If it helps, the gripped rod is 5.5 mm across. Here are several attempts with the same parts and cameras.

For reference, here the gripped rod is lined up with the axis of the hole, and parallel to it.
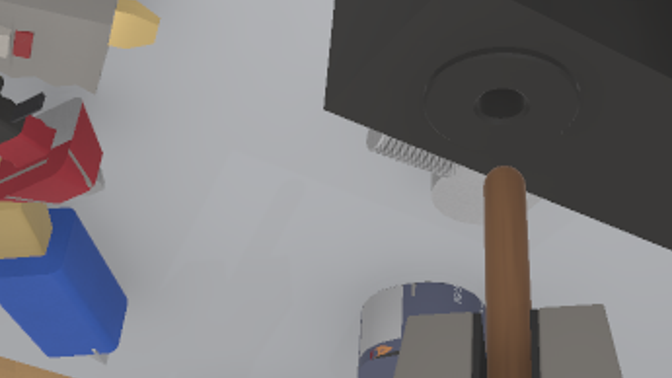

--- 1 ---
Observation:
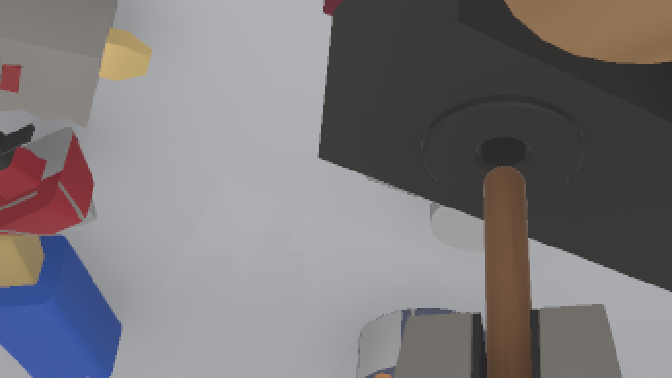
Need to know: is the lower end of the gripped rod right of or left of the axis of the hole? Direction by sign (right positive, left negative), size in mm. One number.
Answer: 0
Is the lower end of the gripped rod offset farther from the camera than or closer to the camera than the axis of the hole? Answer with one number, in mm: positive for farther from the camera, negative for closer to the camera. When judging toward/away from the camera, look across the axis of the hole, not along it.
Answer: 0
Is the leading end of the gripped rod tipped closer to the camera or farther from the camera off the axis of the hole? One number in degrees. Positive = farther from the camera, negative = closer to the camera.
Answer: 0
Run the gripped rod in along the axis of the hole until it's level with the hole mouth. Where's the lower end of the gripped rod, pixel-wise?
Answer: (503, 155)
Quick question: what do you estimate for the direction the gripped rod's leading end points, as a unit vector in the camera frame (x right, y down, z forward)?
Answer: [-0.03, -0.73, 0.68]

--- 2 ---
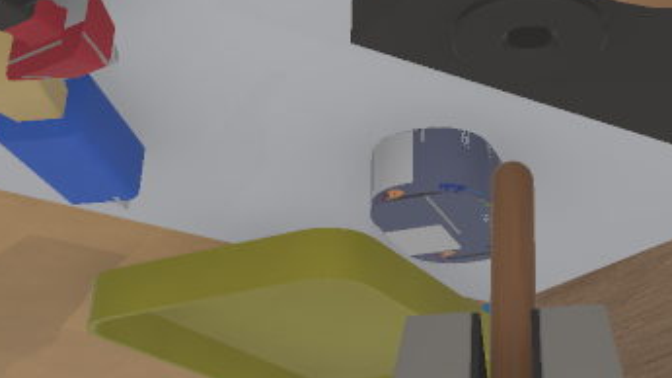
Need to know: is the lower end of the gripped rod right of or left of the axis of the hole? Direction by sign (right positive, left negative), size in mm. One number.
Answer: -3
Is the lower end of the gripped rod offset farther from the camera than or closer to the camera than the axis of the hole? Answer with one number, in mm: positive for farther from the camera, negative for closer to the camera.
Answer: 1
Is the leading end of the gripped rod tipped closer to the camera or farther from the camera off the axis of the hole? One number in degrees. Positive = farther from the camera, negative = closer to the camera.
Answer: 9
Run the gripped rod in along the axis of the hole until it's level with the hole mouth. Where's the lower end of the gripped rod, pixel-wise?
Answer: (506, 47)
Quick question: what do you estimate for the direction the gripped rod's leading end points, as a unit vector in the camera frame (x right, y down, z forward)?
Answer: [0.00, -0.76, 0.65]

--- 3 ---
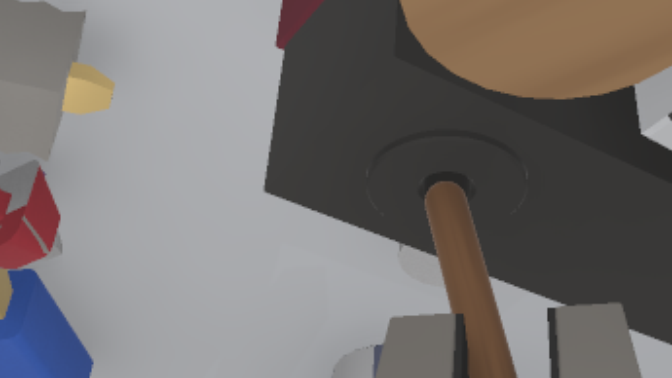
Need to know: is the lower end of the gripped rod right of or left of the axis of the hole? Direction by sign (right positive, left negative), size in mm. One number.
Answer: -1
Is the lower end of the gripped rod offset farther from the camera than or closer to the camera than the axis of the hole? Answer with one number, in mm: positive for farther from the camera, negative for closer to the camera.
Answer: -1
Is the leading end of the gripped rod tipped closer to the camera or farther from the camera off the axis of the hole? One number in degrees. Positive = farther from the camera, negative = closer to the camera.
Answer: 4
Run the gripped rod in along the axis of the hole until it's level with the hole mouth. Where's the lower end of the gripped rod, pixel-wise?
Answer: (441, 184)
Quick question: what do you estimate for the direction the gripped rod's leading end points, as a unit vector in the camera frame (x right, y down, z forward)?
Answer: [-0.24, -0.65, 0.72]

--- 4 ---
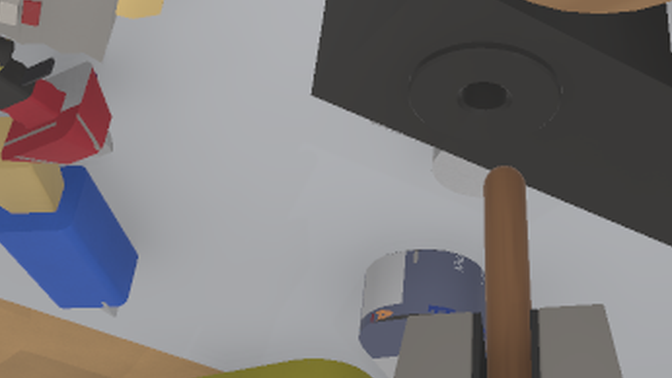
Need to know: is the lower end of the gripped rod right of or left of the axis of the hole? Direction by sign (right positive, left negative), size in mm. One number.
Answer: 3
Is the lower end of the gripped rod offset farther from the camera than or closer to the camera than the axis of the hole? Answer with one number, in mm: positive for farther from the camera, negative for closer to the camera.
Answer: -2
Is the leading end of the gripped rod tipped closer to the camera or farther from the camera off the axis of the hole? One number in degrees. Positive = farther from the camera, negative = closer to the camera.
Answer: 2
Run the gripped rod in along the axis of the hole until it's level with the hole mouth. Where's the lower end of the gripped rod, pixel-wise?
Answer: (505, 89)
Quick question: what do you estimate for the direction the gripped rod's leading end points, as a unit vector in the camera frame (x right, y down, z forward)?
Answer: [-0.03, -0.73, 0.68]

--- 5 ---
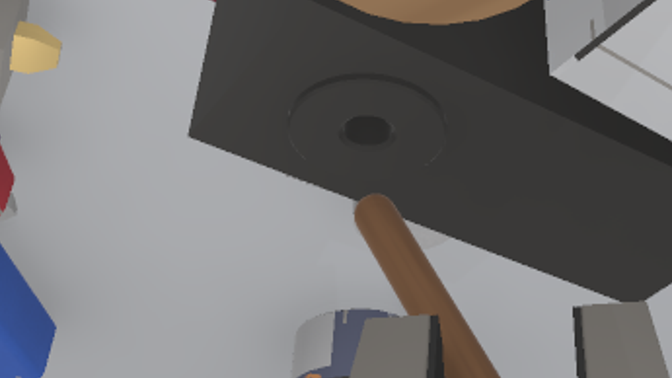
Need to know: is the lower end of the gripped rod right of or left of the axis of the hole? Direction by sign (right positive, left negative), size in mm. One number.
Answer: 1
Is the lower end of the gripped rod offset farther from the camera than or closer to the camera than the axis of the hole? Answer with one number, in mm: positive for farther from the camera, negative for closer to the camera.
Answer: 1
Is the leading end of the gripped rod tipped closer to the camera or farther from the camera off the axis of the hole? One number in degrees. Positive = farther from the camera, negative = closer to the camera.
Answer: 6
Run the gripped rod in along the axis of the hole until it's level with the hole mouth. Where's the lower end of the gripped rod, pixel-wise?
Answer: (370, 140)
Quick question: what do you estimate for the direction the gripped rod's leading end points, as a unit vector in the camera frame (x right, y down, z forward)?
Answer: [-0.49, -0.60, 0.63]

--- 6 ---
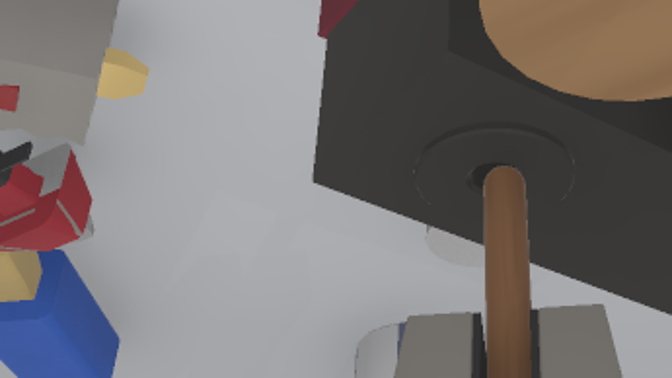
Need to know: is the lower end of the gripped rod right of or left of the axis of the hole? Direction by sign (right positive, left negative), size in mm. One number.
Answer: 1
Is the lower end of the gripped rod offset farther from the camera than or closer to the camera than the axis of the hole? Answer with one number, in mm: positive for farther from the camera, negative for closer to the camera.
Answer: -4
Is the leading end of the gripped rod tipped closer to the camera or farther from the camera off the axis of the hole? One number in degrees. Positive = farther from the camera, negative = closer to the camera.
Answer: 0
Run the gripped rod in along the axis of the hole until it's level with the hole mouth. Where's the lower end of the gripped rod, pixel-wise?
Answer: (503, 164)
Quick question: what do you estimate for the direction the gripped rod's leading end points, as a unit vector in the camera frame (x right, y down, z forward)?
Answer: [-0.03, -0.73, 0.68]

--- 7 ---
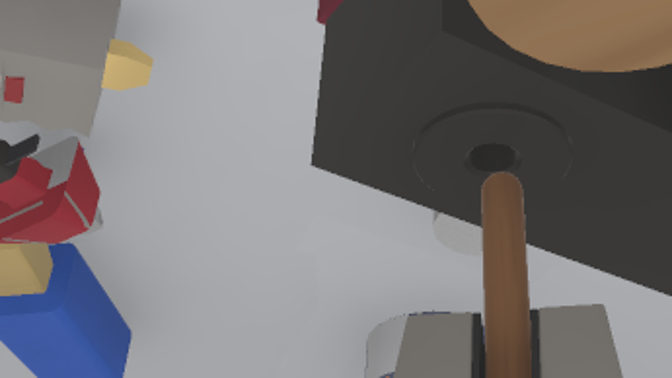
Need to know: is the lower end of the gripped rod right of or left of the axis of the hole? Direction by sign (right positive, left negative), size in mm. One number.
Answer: 1
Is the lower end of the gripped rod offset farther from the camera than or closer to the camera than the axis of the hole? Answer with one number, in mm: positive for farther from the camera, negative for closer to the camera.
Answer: -1
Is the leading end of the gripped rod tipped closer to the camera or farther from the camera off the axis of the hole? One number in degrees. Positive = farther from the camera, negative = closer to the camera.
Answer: 3
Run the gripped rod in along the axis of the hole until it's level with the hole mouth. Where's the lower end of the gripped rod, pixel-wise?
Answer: (500, 158)
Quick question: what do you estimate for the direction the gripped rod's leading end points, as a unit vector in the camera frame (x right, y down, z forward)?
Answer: [-0.04, -0.69, 0.72]
